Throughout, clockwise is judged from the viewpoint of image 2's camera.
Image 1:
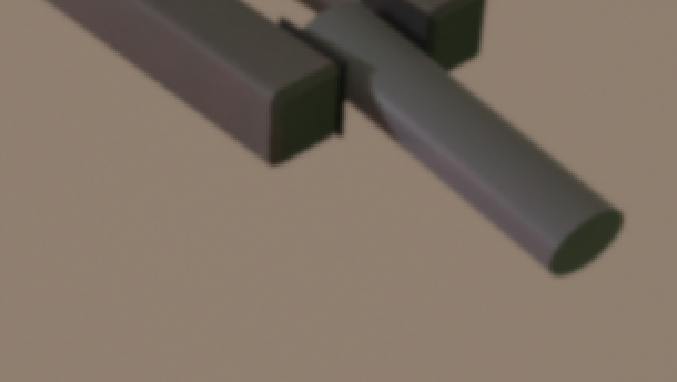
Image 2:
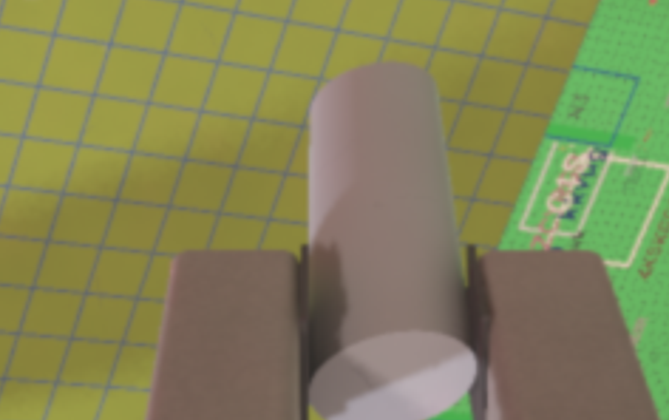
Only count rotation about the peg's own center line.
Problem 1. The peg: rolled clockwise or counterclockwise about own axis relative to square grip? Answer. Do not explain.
counterclockwise
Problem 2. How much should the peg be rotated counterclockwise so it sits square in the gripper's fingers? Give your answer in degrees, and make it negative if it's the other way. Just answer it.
-20
